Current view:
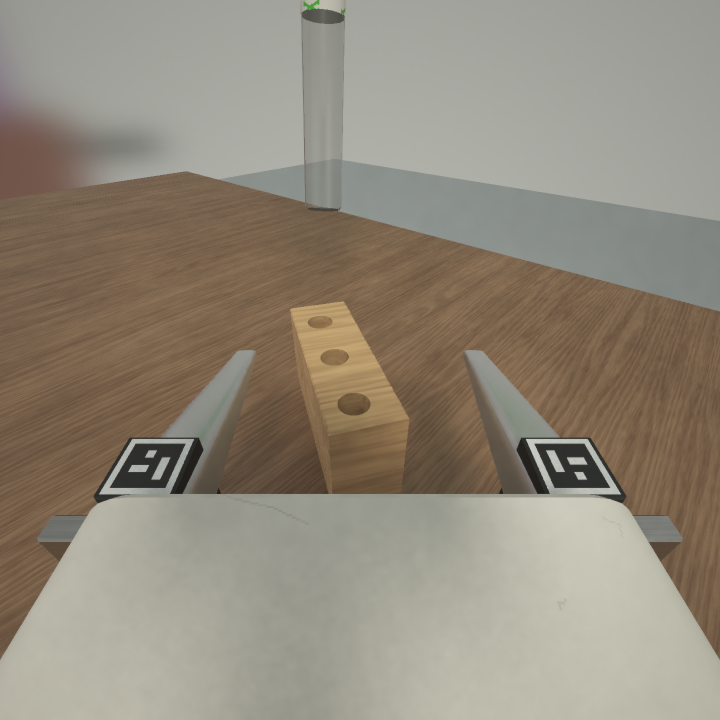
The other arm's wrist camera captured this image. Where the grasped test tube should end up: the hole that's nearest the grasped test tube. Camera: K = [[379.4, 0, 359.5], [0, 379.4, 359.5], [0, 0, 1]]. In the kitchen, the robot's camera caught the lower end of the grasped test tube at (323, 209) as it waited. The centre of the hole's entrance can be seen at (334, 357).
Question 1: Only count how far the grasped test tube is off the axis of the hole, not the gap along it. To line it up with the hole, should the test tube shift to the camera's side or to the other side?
the other side
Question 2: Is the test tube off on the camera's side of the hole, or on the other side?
the camera's side
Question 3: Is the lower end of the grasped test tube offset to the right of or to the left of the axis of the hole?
Left
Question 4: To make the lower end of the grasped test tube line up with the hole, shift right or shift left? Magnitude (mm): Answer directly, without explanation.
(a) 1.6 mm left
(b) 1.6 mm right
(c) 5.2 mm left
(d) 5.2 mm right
b
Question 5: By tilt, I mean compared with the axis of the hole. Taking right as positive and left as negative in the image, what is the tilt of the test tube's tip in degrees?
-3°
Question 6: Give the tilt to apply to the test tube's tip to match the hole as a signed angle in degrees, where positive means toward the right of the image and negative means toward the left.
+3°
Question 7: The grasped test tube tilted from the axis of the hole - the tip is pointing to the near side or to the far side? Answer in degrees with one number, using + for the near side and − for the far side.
9
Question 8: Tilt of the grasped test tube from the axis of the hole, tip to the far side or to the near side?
Near side
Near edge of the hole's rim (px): (335, 365)
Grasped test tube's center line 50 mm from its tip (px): (323, 26)
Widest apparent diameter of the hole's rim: 28 px
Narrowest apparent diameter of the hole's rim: 17 px
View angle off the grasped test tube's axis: 84 deg
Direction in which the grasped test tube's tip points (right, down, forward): [-0.04, 0.88, 0.46]
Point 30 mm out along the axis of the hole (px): (332, 300)
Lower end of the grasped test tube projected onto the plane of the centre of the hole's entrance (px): (331, 364)
